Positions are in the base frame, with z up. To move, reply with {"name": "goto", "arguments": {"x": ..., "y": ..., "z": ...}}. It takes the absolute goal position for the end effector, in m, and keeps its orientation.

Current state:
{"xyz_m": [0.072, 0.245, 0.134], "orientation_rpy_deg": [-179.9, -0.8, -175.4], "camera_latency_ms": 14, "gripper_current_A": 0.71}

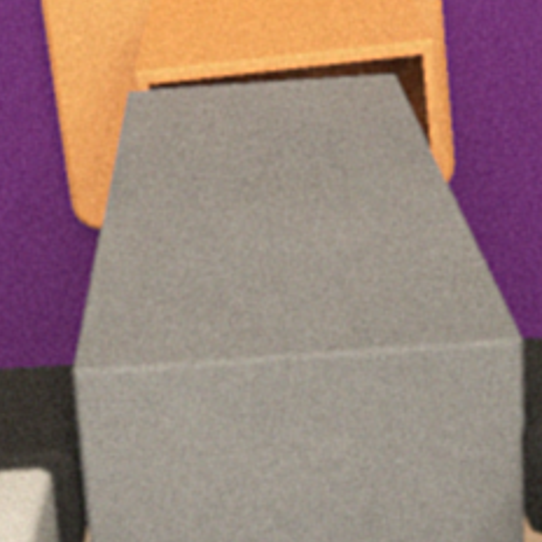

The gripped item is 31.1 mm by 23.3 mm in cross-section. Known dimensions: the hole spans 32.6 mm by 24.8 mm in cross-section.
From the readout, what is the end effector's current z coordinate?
0.134 m

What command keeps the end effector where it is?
{"name": "goto", "arguments": {"x": 0.072, "y": 0.245, "z": 0.134}}
